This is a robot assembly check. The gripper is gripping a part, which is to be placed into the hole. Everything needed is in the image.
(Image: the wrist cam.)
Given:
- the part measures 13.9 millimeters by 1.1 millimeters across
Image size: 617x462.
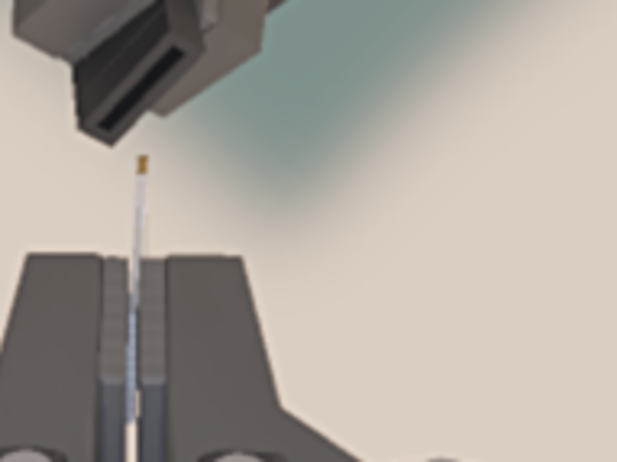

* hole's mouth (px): (140, 92)
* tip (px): (142, 207)
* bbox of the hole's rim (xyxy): [96, 47, 186, 134]
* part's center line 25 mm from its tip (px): (132, 356)
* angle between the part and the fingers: 3°
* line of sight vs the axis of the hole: 40°
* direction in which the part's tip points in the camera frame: [0.06, -0.57, 0.82]
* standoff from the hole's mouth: 18 mm
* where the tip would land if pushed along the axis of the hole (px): (127, 104)

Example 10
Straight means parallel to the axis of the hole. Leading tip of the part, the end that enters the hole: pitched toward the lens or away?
Away

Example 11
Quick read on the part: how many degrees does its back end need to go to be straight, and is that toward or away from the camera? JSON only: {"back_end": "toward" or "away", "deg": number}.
{"back_end": "away", "deg": 11}

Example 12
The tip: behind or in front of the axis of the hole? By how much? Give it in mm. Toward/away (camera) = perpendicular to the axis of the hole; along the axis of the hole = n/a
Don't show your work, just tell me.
behind, 2 mm

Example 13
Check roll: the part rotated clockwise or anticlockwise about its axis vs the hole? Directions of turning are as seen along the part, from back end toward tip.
anticlockwise

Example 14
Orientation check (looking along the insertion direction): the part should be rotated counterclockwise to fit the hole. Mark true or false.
False

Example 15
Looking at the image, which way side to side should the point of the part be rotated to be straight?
Left

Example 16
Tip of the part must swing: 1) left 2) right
1
